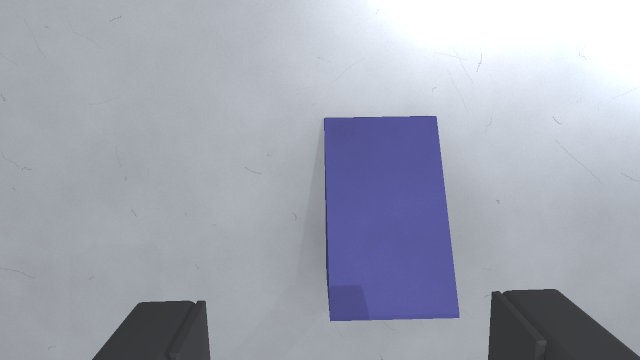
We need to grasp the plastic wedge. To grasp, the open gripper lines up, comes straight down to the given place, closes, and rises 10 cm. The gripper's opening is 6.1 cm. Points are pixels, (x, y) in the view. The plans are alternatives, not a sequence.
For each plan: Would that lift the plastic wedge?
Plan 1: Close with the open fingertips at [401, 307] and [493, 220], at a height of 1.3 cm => No
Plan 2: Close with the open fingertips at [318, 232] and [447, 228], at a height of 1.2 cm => Yes
